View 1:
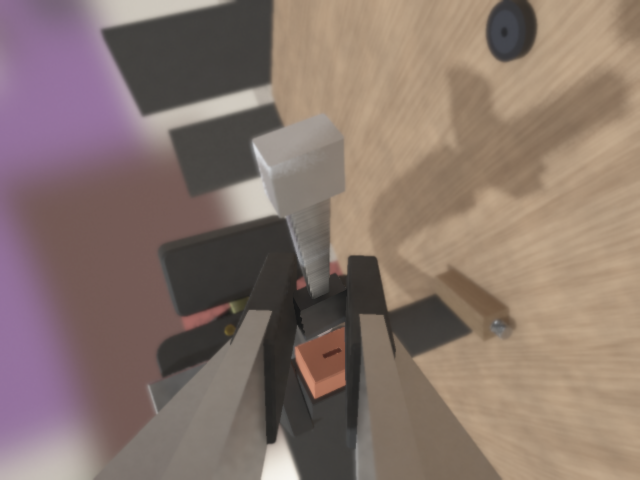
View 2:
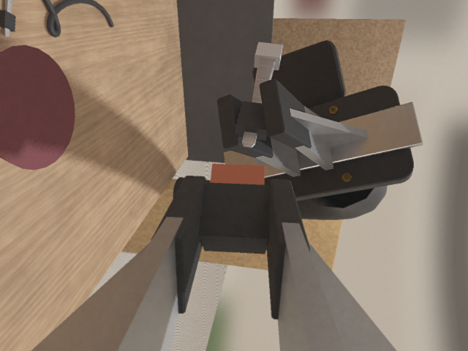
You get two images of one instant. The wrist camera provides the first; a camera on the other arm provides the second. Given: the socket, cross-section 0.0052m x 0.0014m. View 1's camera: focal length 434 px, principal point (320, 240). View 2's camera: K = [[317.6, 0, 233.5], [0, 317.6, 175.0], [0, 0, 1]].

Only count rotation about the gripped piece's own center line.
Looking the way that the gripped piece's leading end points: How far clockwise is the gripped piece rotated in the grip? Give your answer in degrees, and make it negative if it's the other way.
-29

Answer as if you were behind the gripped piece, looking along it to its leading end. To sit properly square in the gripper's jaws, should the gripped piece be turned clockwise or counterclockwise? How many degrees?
29 degrees clockwise

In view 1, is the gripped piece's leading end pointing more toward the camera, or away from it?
away

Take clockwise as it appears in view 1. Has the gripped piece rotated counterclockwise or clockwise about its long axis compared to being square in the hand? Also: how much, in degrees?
29 degrees counterclockwise
